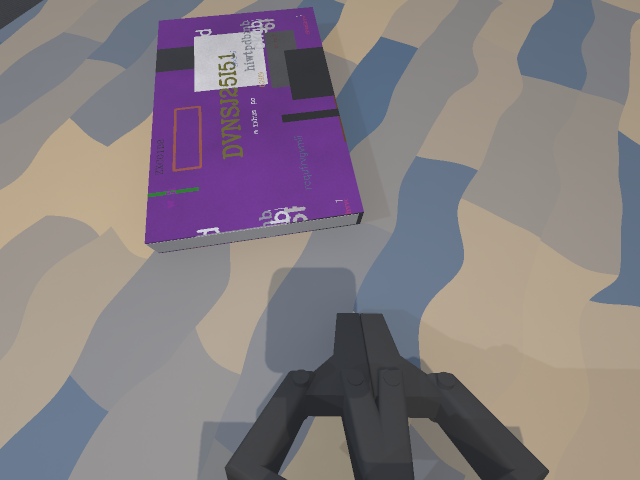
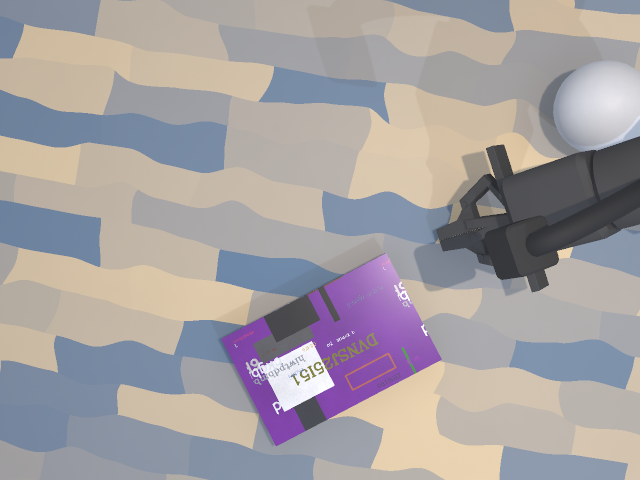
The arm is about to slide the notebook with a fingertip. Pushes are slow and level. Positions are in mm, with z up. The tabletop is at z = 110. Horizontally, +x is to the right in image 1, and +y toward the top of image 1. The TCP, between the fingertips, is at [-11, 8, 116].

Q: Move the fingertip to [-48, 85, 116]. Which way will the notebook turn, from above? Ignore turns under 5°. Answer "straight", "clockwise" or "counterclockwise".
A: straight

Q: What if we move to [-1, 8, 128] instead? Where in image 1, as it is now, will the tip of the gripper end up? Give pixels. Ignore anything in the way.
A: [394, 319]

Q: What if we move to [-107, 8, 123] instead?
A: [90, 320]

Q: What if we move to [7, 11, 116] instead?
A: [406, 315]

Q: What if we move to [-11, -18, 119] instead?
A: [364, 401]
